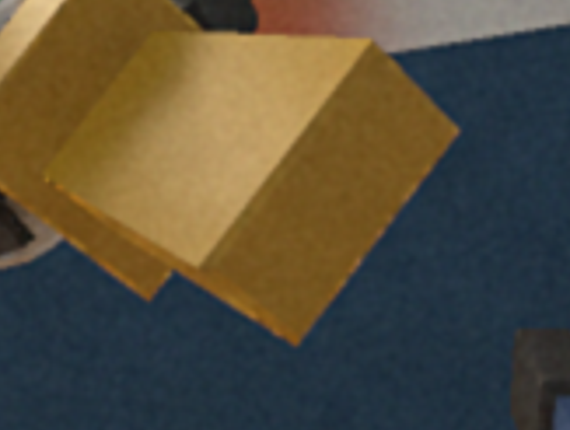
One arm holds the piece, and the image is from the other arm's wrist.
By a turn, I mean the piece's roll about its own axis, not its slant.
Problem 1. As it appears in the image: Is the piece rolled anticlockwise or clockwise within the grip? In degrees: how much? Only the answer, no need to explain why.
12° anticlockwise
